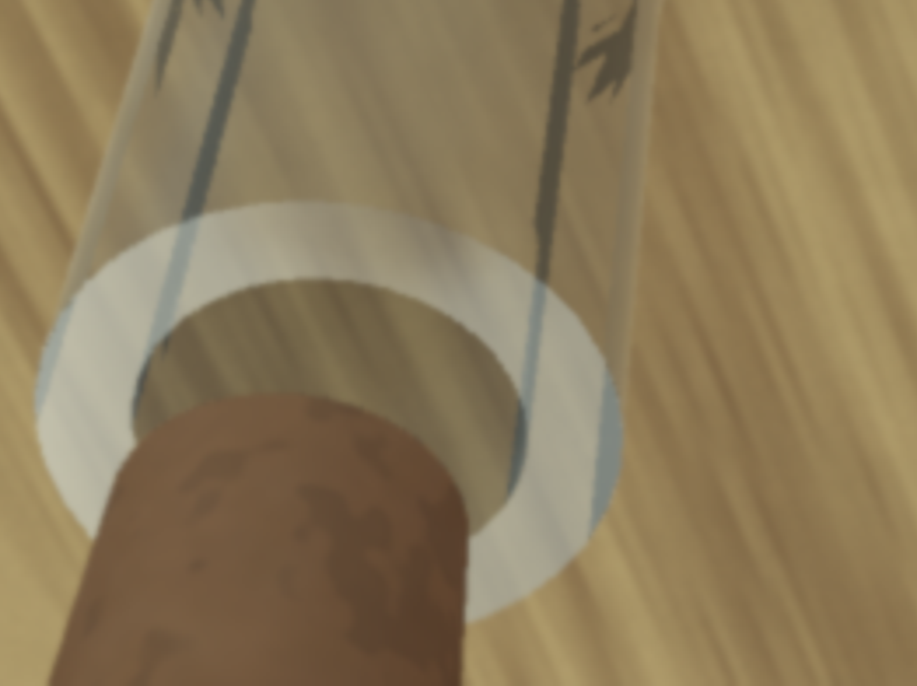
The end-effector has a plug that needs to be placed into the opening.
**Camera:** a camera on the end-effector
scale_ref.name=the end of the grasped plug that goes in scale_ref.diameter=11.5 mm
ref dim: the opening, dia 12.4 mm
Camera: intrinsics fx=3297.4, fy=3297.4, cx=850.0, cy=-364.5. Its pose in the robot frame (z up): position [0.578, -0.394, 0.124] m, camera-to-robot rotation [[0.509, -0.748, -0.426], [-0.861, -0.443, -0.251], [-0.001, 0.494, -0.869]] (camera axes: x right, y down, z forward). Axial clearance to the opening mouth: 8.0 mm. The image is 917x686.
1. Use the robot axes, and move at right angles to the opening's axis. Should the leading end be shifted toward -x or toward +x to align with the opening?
-x
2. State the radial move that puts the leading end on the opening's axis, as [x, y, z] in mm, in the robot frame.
[-3.4, -1.7, 0.0]
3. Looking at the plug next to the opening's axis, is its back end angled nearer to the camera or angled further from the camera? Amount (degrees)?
0°
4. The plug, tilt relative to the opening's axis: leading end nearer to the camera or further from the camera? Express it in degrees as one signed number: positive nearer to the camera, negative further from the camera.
0
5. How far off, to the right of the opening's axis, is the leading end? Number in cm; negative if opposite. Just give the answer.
-0.06
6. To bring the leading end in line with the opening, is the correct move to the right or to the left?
Right
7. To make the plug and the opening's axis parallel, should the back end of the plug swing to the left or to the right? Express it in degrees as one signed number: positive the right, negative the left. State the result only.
-1
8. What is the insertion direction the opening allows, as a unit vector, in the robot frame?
[0.00, 0.00, -1.00]
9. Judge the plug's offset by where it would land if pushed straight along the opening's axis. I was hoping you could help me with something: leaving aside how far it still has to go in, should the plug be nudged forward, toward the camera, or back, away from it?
back
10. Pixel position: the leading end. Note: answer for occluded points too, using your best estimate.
[288, 527]
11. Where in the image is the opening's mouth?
[329, 430]
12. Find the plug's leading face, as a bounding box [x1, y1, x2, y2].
[107, 393, 469, 655]
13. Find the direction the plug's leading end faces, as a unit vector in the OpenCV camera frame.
[-0.01, -0.50, 0.86]
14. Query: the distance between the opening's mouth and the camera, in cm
10.8 cm
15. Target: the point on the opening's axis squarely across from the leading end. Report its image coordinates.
[292, 623]
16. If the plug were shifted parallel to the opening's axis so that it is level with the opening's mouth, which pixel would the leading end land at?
[327, 338]
